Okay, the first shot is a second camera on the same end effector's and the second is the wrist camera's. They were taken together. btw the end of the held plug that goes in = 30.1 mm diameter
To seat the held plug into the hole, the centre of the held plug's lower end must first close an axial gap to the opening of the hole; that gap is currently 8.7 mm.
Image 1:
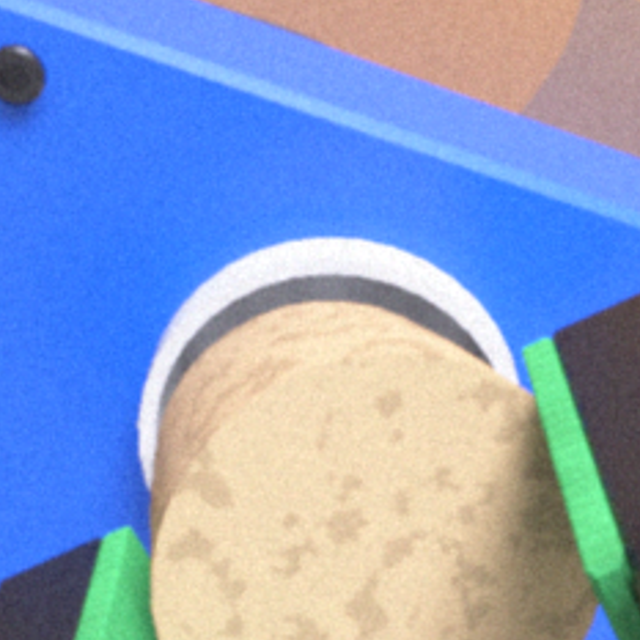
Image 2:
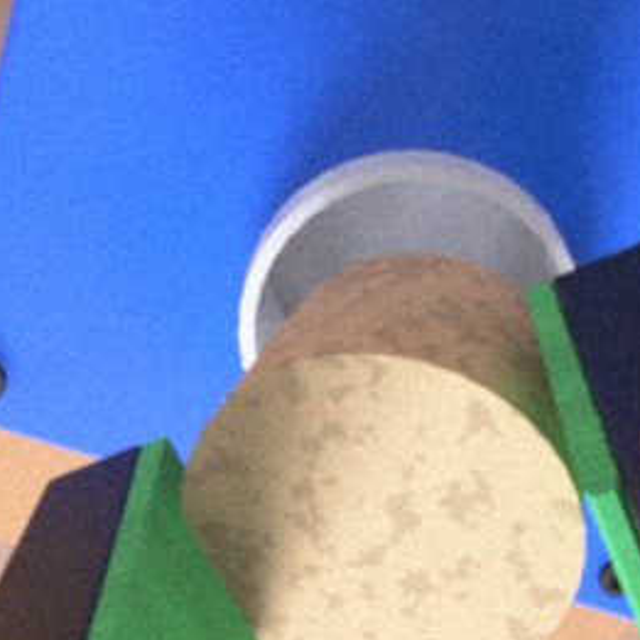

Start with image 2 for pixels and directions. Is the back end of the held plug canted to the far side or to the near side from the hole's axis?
far side
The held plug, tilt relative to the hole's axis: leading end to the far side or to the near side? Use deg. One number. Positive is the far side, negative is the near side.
-4
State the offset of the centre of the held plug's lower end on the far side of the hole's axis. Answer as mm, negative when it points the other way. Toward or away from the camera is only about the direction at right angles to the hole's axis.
1.8
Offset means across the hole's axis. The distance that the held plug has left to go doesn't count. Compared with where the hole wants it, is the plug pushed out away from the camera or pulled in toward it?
Pushed out
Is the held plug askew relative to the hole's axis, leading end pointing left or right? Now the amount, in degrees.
right, 12 deg
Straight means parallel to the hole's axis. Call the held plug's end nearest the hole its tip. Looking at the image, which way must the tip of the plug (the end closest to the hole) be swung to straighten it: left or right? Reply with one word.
left
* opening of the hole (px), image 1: (335, 445)
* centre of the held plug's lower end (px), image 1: (326, 469)
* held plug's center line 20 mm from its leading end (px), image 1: (380, 563)
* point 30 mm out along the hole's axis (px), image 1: (336, 621)
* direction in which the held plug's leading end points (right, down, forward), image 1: [-0.30, -0.41, 0.86]
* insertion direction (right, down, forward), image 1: [-0.10, -0.50, 0.86]
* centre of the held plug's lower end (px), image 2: (426, 393)
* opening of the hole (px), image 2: (415, 338)
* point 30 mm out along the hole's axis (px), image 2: (430, 489)
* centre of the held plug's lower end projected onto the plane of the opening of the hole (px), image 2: (422, 355)
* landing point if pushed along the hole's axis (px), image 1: (326, 427)
